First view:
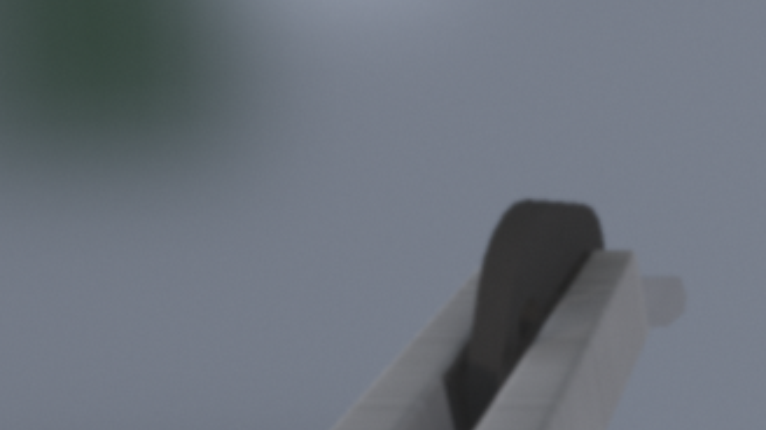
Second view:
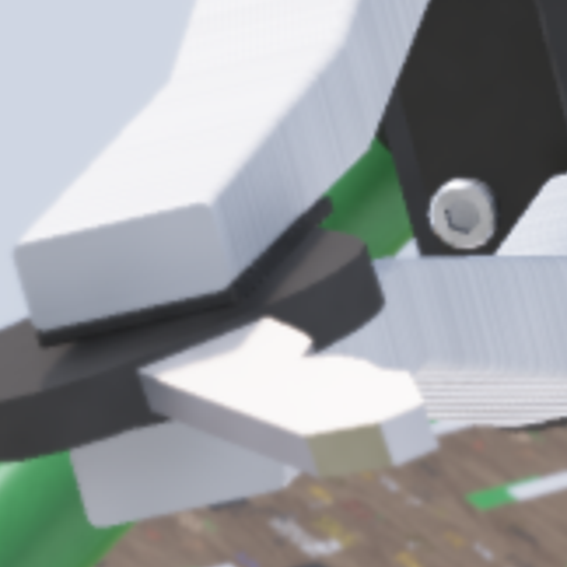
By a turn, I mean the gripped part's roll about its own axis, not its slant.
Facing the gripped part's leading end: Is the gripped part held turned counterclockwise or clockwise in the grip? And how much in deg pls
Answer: 4° counterclockwise
